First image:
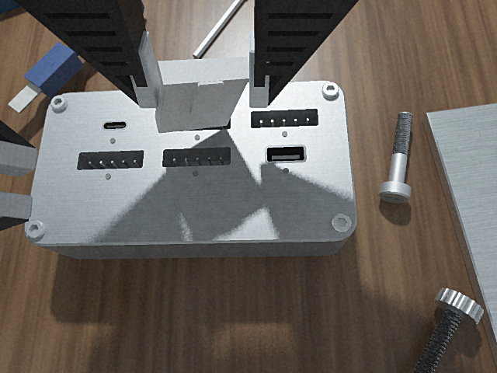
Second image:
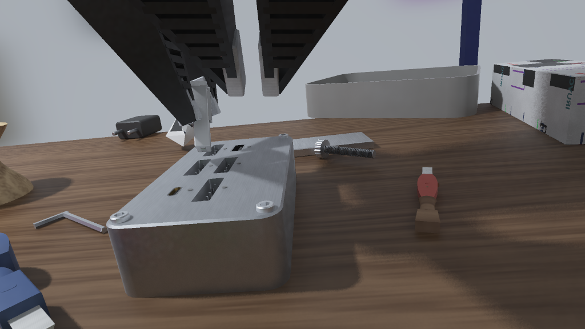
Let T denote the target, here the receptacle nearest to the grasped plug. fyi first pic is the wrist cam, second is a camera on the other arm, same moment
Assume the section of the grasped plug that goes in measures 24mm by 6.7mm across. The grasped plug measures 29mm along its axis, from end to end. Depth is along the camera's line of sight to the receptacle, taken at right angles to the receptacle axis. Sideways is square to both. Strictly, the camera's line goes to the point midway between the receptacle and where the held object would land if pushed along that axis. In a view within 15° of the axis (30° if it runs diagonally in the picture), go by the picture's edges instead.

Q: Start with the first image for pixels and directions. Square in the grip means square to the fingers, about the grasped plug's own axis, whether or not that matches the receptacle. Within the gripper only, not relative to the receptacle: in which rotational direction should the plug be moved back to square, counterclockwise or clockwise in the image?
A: Clockwise

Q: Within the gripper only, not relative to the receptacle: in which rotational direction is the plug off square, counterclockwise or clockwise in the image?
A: Counterclockwise

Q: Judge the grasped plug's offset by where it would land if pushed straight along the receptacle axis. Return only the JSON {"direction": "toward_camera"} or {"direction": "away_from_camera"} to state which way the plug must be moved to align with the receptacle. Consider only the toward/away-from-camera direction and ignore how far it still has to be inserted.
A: {"direction": "away_from_camera"}

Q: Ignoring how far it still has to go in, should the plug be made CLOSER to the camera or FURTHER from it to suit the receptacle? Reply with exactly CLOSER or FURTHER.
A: FURTHER

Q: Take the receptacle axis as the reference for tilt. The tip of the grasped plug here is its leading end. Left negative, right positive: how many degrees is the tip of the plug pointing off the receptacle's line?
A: -19.2°

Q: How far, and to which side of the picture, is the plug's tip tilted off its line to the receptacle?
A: 19.2° to the left

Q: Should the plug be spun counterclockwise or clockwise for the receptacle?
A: Clockwise

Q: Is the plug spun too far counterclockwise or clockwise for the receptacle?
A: Counterclockwise

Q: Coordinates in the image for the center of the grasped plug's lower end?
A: x=191, y=121

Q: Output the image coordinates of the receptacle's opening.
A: x=198, y=122

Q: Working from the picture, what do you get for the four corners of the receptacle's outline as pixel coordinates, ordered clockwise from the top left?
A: x=166, y=115, x=231, y=112, x=231, y=129, x=164, y=131

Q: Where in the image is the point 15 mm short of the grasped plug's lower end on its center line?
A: x=199, y=97

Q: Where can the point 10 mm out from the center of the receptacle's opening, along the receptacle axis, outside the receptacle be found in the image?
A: x=192, y=107

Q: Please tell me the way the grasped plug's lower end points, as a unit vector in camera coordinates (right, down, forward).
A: [-0.28, 0.33, 0.90]

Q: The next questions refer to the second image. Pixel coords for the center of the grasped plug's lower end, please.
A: x=203, y=149

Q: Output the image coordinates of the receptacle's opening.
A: x=198, y=166

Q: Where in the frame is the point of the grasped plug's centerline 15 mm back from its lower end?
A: x=201, y=118

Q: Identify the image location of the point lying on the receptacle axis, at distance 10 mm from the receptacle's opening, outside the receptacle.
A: x=194, y=147

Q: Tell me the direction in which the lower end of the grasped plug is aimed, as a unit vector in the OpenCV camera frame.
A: [0.08, 1.00, -0.06]

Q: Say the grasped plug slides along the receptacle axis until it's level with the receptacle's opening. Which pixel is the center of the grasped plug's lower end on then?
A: x=206, y=166

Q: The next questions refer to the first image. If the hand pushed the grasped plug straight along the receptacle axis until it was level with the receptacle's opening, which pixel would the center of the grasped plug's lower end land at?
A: x=197, y=132
